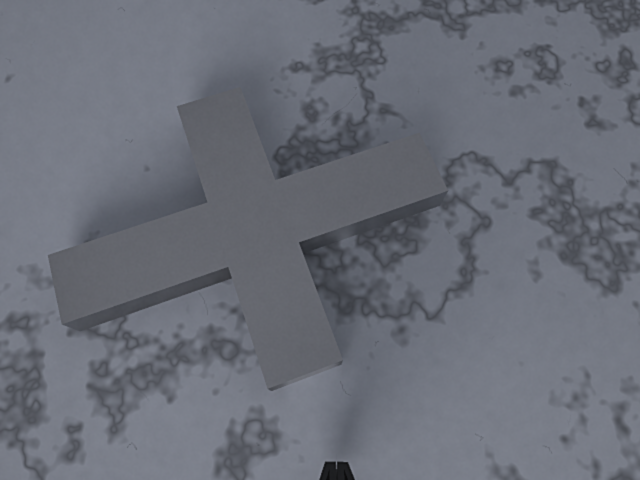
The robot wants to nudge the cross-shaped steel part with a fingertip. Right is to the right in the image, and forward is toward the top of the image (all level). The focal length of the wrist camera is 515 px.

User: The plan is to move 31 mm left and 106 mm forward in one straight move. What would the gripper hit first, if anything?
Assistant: The cross-shaped steel part
